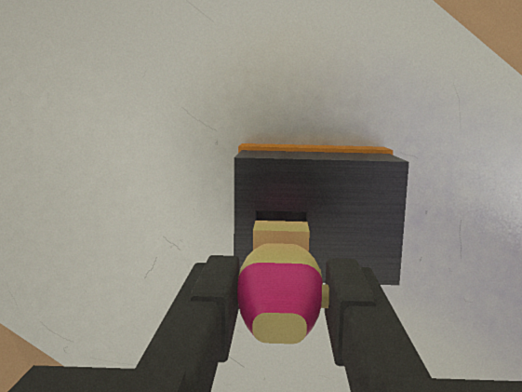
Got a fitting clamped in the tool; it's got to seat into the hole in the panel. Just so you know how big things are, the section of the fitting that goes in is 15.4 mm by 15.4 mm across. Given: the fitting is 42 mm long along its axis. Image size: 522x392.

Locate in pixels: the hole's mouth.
(280, 236)
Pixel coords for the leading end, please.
(280, 245)
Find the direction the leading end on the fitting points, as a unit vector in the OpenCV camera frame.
[0.02, -0.15, 0.99]
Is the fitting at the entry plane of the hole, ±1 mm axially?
no
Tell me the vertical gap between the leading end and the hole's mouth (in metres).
0.0075 m
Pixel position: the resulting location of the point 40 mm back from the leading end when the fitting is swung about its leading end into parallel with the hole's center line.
(279, 321)
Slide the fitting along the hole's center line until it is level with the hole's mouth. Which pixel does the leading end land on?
(280, 236)
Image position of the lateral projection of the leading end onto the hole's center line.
(280, 245)
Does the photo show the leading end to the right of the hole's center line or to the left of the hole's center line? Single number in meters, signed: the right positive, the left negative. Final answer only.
0.0000
